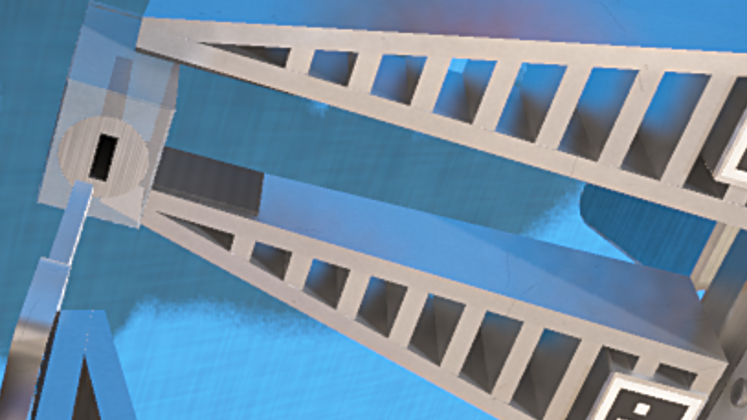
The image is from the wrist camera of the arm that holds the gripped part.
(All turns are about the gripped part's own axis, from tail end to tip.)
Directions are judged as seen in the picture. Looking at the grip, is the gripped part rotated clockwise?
yes
